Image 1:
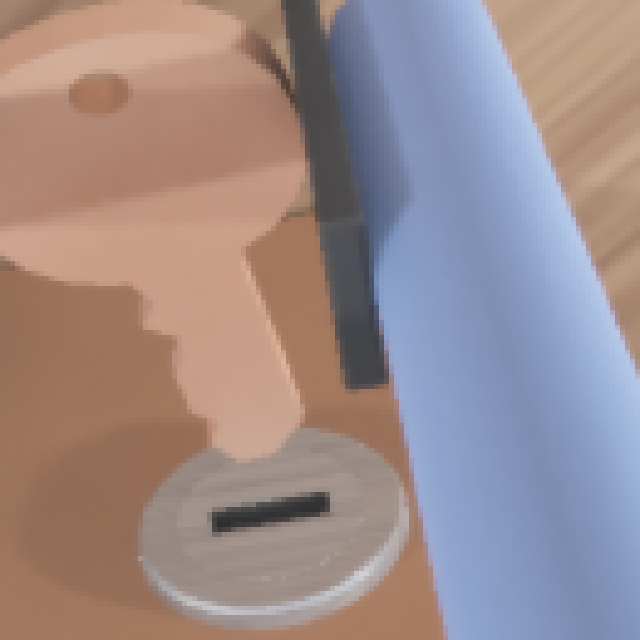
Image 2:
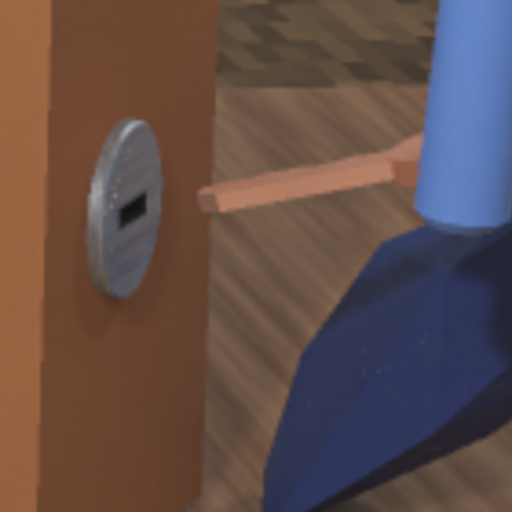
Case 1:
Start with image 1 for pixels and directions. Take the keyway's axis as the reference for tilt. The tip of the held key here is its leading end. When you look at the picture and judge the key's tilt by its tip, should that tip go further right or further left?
The tip should go further left.
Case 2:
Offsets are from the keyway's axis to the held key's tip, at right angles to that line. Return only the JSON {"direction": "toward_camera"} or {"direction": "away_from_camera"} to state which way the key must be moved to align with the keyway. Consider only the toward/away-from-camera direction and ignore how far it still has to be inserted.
{"direction": "away_from_camera"}
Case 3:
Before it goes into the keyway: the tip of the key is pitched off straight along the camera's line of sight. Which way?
Away from the lens
